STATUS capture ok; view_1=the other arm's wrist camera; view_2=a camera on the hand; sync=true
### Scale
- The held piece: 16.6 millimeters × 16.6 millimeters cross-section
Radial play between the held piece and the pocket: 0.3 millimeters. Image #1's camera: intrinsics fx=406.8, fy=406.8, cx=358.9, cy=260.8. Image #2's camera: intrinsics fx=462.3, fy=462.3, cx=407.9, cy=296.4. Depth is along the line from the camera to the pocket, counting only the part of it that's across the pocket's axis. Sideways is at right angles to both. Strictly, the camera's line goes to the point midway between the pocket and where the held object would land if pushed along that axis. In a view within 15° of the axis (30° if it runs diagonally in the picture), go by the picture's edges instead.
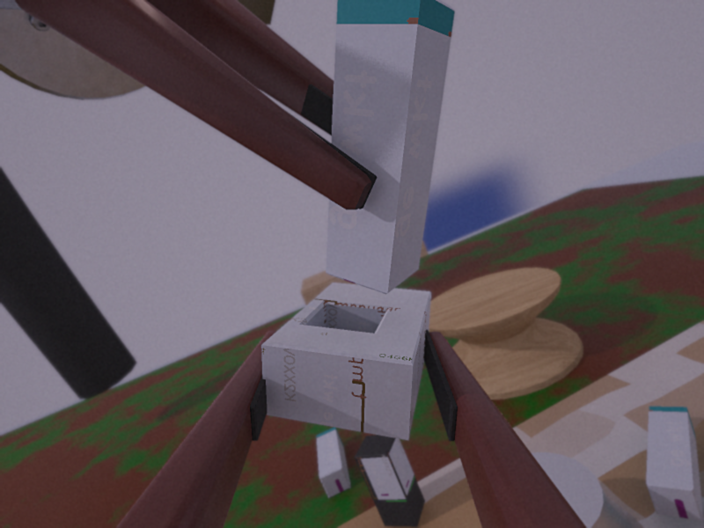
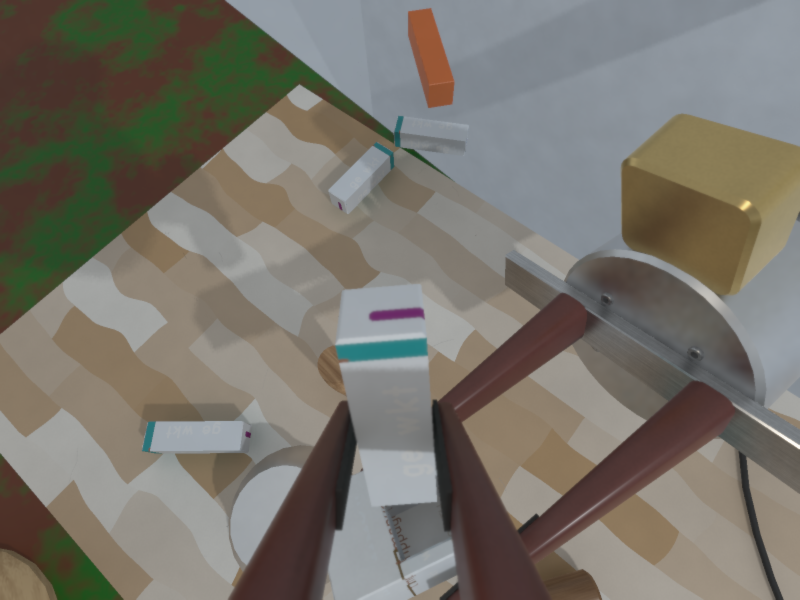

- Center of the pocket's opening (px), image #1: (347, 315)
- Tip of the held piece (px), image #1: (373, 273)
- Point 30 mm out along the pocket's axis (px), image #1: (349, 196)
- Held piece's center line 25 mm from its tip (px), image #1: (382, 170)
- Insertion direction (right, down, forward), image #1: [-0.02, 0.97, 0.23]
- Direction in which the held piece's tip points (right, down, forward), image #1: [-0.07, 0.92, 0.39]
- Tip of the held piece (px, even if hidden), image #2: (403, 475)
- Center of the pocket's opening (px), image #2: (419, 514)
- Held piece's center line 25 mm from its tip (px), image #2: (395, 416)
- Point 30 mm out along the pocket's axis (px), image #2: (396, 466)
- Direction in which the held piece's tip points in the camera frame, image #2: [0.07, 0.80, 0.60]
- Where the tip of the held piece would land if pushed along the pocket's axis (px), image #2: (411, 493)
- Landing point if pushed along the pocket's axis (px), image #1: (371, 317)
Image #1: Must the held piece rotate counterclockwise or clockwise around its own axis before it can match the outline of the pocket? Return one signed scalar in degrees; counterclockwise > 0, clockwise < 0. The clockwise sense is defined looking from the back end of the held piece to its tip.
17
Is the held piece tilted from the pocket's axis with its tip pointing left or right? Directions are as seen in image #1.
Left
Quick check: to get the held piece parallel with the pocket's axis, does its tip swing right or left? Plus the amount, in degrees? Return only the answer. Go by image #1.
3 degrees right
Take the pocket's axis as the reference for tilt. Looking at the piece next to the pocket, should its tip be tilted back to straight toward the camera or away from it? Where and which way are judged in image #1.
Its tip should be tilted back toward the camera.
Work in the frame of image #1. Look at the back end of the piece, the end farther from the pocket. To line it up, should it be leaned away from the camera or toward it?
Away
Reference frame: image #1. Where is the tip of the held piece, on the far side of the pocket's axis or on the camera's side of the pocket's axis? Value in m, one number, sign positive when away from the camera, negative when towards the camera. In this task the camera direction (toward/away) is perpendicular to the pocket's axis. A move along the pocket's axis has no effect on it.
-0.002
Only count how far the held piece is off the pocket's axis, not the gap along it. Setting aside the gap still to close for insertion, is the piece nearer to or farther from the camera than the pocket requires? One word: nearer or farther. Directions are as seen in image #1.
nearer
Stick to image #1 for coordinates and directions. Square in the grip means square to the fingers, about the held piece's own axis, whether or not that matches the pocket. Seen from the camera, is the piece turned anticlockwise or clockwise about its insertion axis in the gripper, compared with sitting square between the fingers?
Anticlockwise
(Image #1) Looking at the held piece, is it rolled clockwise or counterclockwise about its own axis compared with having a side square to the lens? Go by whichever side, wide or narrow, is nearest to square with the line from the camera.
Clockwise
